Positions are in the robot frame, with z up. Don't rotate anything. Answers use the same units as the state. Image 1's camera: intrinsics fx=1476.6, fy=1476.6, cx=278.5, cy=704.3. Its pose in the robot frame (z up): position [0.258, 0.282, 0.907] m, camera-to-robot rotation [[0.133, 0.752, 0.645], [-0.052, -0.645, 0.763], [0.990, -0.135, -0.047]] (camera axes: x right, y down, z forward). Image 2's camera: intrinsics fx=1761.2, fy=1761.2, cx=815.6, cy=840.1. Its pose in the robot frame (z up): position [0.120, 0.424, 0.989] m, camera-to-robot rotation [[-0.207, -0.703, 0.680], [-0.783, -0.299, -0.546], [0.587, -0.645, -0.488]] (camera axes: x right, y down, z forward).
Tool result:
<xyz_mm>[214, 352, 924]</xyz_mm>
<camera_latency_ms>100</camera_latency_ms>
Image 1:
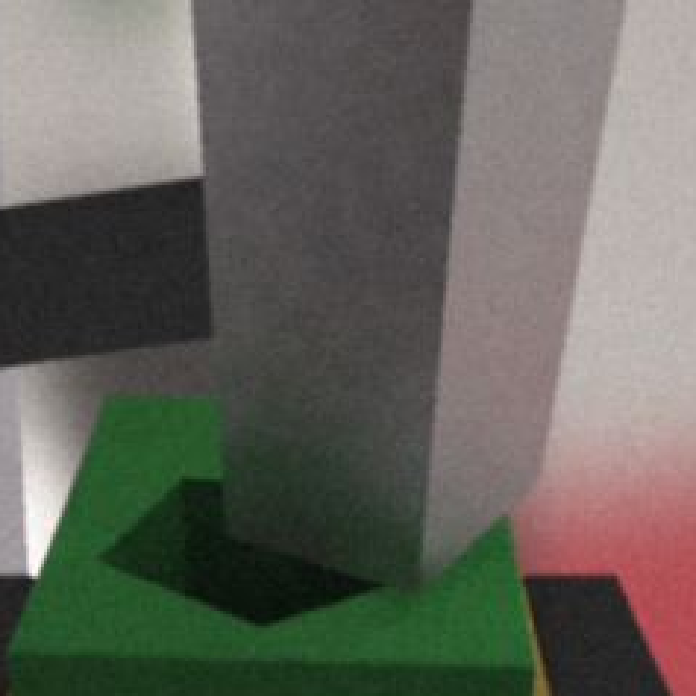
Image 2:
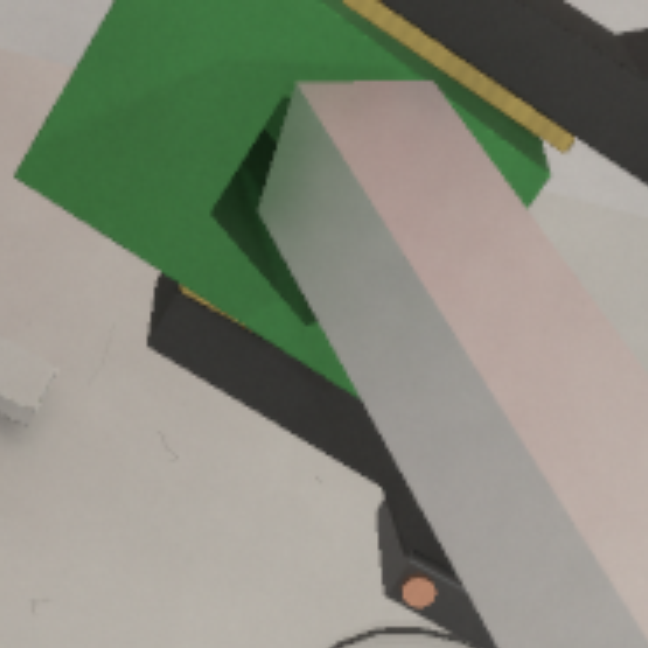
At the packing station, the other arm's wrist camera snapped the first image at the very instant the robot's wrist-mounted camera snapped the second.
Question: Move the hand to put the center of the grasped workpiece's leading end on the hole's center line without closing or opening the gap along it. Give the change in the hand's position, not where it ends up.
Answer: [-1, 0, -8]
